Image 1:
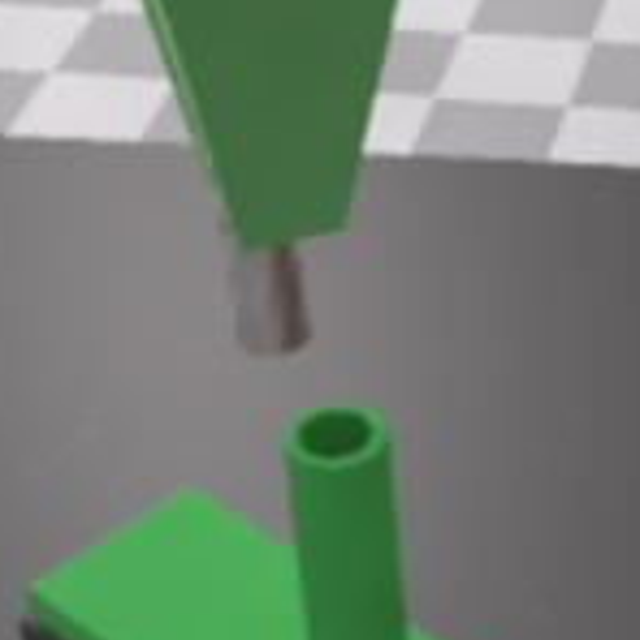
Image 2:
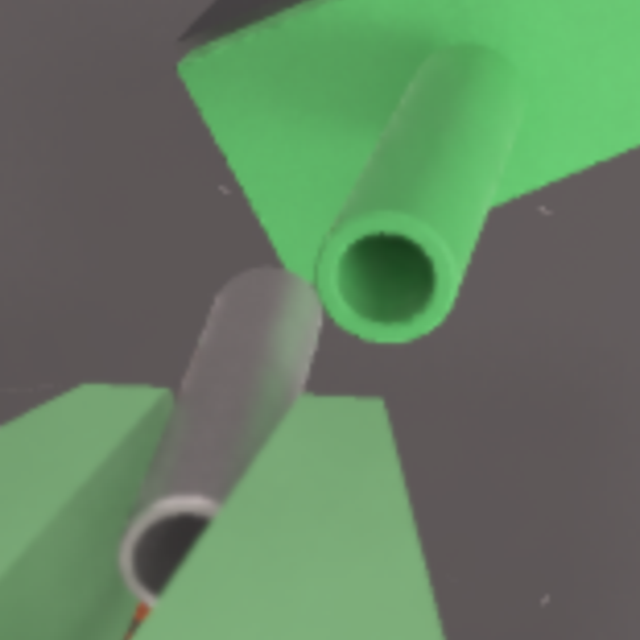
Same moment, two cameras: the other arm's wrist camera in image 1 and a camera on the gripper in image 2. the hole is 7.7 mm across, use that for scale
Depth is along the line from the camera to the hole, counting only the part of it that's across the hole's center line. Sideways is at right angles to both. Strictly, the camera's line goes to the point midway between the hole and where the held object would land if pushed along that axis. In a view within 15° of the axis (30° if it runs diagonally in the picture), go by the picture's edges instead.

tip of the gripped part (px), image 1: (274, 337)
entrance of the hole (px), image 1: (335, 433)
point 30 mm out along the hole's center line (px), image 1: (308, 190)
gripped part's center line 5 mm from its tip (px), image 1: (268, 293)
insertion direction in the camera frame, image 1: [0.04, 0.83, 0.56]
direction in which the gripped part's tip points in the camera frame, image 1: [0.08, 0.88, 0.47]
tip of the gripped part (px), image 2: (267, 315)
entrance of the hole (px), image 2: (384, 279)
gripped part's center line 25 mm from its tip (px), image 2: (191, 541)
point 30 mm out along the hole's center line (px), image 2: (278, 510)
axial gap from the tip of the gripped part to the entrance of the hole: 17 mm
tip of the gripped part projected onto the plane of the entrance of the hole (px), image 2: (329, 207)
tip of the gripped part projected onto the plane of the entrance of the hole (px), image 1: (291, 471)
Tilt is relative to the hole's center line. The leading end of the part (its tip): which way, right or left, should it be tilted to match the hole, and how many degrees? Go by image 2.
Right, 6°
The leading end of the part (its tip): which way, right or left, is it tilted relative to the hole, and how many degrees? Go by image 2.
Left, 6°
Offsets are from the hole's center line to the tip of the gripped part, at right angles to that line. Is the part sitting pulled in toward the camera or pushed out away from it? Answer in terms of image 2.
Pulled in toward the camera, 4 mm.
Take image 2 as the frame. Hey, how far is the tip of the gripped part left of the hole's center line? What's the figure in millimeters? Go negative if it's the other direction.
+6
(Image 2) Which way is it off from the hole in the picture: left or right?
Left
